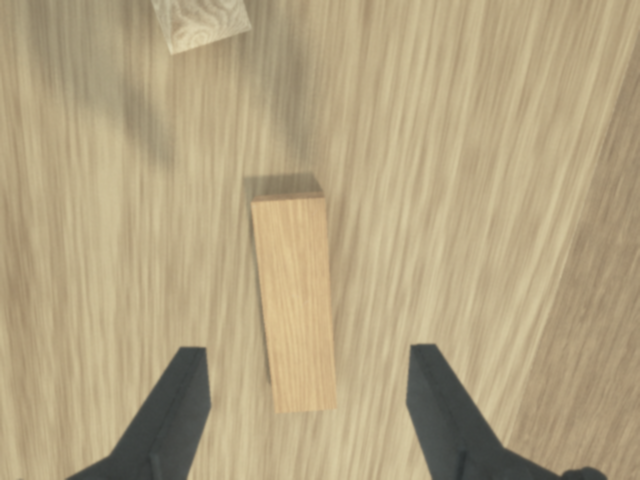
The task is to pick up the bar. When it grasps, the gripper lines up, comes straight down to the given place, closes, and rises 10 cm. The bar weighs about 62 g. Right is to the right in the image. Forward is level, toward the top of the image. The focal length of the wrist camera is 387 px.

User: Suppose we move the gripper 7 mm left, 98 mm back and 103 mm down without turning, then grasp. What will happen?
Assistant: It's held firmly, and lifts cleanly.

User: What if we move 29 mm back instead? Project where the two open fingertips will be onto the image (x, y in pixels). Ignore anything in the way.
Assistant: (216, 448) and (401, 444)

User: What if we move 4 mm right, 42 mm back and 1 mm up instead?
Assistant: (231, 478) and (412, 474)

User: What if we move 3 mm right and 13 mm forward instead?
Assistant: (216, 341) and (419, 338)

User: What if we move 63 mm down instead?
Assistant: (241, 294) and (375, 293)

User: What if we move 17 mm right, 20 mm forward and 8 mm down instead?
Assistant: (261, 310) and (455, 308)

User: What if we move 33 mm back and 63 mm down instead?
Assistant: (245, 354) and (372, 353)
